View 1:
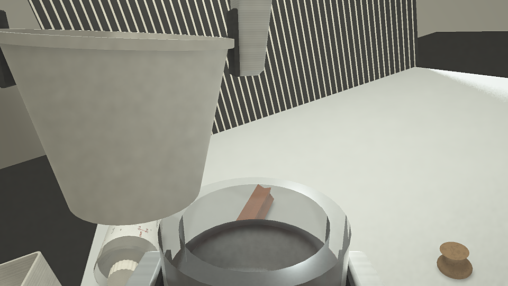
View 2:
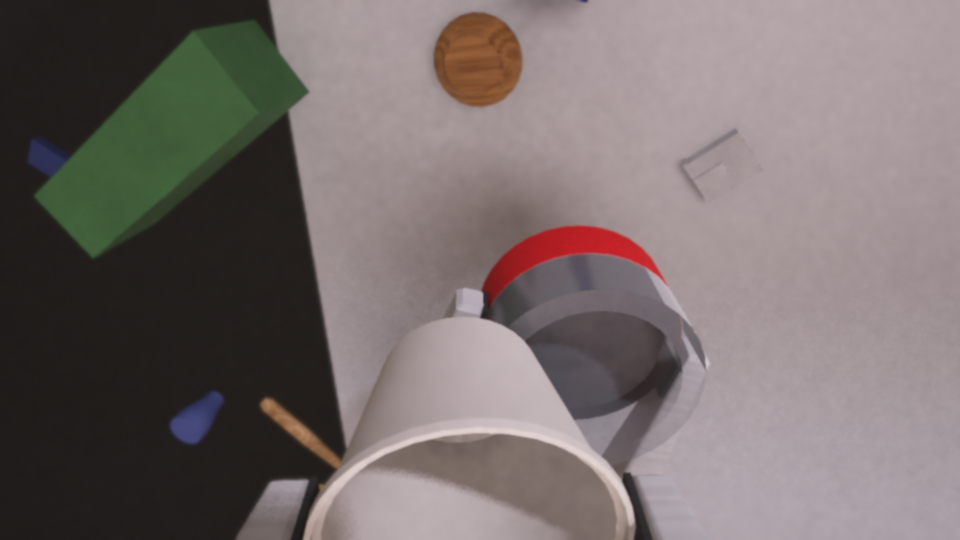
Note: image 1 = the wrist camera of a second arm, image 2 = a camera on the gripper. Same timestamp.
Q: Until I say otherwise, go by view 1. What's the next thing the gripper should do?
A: Tilt the gripped pot's rear end 3° left, pivoting on its leading end. Shift the gripped pot 33.1 mm right and 7.3 mm closer to the camera. Then push it straight in.
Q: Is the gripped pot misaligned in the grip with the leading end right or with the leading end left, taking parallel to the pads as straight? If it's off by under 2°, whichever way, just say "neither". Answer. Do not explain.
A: Left
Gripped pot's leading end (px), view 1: (138, 190)
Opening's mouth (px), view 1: (254, 218)
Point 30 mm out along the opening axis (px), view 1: (253, 122)
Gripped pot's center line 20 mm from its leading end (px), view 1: (132, 124)
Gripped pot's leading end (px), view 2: (460, 383)
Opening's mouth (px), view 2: (592, 386)
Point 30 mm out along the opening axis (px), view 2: (619, 481)
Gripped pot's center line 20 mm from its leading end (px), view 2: (464, 448)
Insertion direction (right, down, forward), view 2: [-0.02, -0.47, 0.88]
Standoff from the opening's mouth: 9.6 mm
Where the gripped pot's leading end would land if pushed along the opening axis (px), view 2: (460, 357)
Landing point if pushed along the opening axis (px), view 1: (142, 218)
